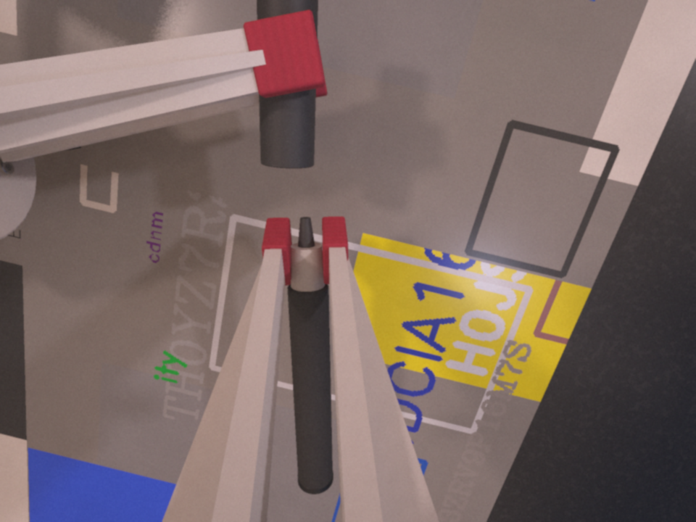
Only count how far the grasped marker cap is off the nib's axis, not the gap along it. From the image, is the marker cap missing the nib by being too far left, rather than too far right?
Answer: Yes
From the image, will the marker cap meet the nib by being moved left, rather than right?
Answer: No
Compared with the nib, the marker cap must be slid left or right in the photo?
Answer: Right
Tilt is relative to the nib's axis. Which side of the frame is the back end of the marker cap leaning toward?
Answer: Right
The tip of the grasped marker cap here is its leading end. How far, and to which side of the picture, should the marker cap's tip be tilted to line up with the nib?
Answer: 3° to the right
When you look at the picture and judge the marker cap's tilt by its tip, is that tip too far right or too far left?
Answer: The tip is too far left.
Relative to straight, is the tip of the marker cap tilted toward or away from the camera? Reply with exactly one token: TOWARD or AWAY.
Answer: AWAY
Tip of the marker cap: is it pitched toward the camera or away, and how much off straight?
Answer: Away, 4°
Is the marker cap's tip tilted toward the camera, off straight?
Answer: No.
